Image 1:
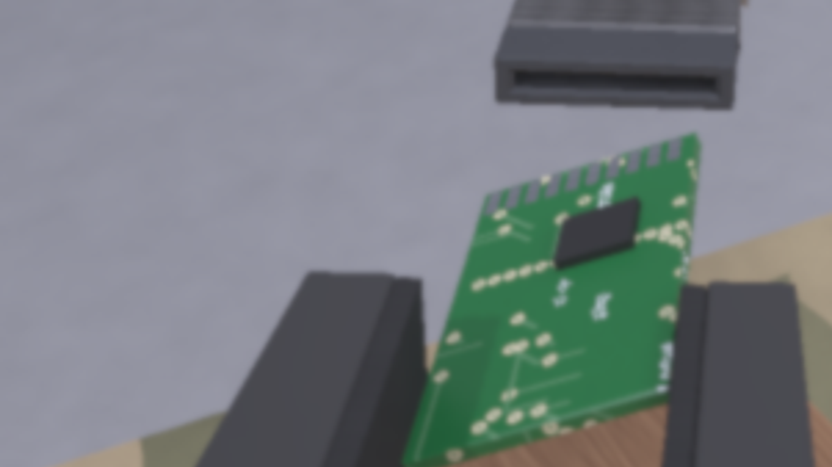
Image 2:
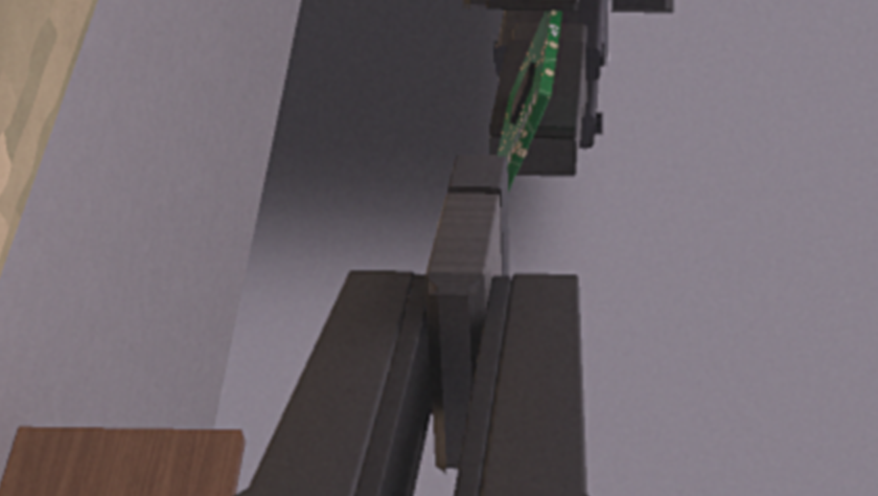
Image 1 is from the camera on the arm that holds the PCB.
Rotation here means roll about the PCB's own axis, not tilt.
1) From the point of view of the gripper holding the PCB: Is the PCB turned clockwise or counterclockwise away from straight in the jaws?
Counterclockwise
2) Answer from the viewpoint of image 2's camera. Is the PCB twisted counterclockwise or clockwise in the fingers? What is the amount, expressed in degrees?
Clockwise, 21 degrees
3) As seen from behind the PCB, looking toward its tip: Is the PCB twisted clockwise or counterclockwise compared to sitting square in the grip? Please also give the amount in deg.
Counterclockwise, 21 degrees
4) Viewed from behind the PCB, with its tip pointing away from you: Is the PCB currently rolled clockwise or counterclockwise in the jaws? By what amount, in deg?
Counterclockwise, 21 degrees
